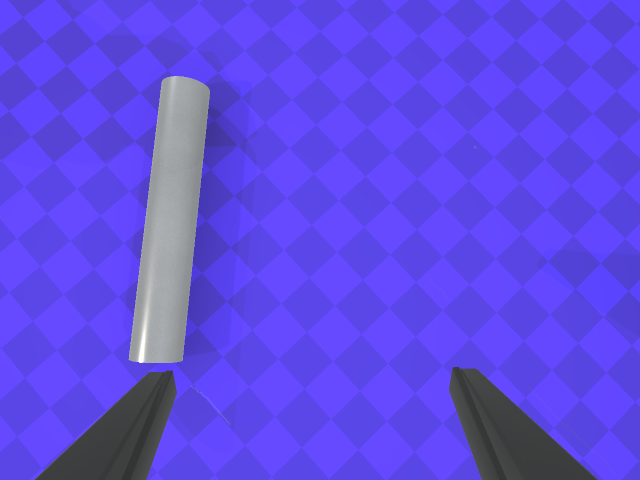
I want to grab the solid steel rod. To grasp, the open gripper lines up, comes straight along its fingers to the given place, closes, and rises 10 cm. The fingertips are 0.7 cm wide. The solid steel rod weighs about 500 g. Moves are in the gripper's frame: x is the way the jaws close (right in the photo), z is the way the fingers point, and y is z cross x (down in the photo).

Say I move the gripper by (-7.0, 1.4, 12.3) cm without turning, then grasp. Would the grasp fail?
No

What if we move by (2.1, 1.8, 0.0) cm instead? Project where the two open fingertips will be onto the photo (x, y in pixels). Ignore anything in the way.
(266, 433) and (520, 430)

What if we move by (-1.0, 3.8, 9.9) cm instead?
(221, 289) and (360, 288)

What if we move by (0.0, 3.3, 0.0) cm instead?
(192, 472) and (434, 468)

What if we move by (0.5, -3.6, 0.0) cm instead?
(176, 249) and (497, 247)

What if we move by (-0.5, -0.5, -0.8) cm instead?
(140, 389) and (440, 385)

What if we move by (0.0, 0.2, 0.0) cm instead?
(176, 389) and (448, 385)

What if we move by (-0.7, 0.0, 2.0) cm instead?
(169, 328) and (404, 325)

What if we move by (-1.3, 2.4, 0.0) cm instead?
(138, 450) and (388, 446)
